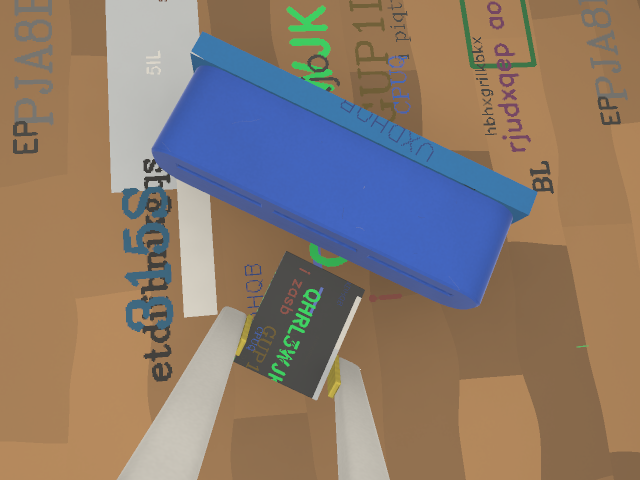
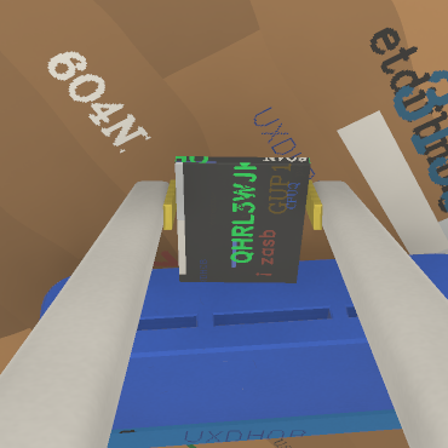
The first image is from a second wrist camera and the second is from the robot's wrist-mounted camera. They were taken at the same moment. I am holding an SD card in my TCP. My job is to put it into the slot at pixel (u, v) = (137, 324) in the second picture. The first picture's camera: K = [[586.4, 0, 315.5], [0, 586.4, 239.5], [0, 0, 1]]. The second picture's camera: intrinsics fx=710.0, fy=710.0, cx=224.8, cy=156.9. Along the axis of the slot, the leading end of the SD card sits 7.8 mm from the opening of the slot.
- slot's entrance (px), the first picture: (410, 276)
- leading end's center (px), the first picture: (325, 270)
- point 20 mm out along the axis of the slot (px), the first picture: (381, 344)
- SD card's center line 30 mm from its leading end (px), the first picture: (278, 373)
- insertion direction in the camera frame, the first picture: [0.41, -0.88, 0.23]
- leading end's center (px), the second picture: (238, 279)
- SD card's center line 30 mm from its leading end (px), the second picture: (242, 168)
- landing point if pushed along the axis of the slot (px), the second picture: (237, 303)
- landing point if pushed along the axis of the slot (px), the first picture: (337, 245)
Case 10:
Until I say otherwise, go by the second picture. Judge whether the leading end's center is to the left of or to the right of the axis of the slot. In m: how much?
right, 0.021 m
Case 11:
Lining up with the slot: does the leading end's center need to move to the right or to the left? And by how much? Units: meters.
left, 0.021 m
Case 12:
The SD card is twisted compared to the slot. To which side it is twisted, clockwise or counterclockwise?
Clockwise
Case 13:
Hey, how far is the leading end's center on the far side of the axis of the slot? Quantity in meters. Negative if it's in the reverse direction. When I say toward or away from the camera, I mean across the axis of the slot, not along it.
0.004
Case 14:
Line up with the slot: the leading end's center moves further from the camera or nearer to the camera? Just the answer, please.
nearer
